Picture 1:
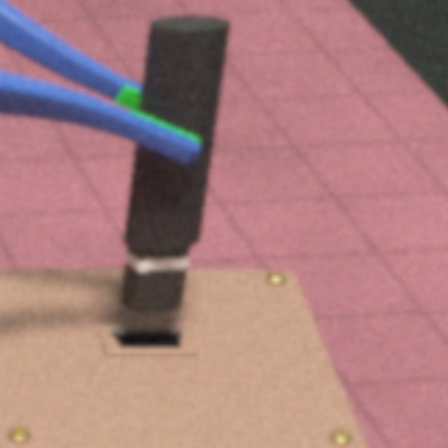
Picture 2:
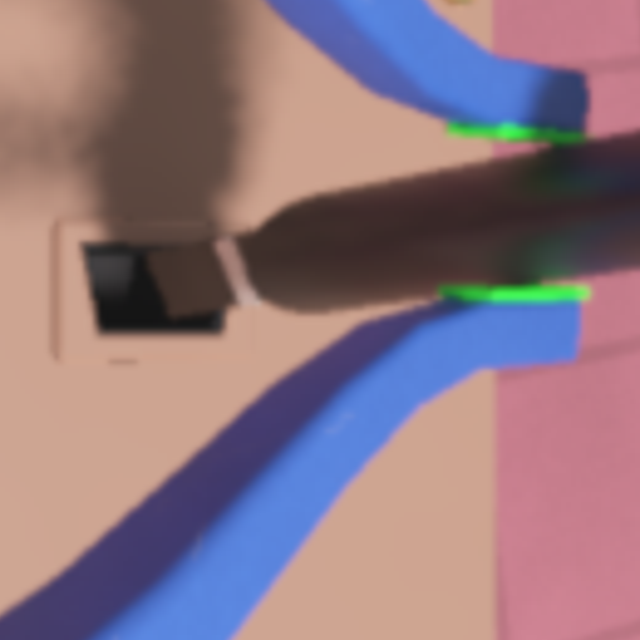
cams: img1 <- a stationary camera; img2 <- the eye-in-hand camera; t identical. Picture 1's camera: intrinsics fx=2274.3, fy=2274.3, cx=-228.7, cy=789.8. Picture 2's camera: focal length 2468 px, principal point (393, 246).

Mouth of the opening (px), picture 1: (147, 338)
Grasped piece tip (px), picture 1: (153, 306)
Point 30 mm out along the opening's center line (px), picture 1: (165, 218)
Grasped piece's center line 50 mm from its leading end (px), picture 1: (181, 91)
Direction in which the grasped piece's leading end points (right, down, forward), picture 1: [-0.02, 0.81, 0.58]
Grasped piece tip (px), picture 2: (214, 271)
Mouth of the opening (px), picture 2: (161, 290)
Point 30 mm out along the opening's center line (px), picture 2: (377, 286)
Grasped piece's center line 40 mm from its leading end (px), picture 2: (531, 217)
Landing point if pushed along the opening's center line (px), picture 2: (166, 272)
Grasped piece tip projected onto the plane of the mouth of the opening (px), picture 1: (149, 335)

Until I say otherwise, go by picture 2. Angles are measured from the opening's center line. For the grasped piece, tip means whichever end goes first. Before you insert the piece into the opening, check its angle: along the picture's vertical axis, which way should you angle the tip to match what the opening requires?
Up

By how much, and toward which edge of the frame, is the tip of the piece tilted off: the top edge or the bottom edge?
5° toward the bottom edge

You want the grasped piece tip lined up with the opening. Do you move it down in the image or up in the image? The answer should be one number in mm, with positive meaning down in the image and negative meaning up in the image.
2

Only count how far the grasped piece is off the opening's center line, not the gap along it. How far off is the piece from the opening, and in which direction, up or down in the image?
2 mm up

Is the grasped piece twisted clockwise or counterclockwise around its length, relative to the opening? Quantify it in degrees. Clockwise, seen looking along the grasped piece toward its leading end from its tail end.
Counterclockwise, 12 degrees

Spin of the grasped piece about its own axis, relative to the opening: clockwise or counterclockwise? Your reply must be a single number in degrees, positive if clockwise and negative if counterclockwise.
-12
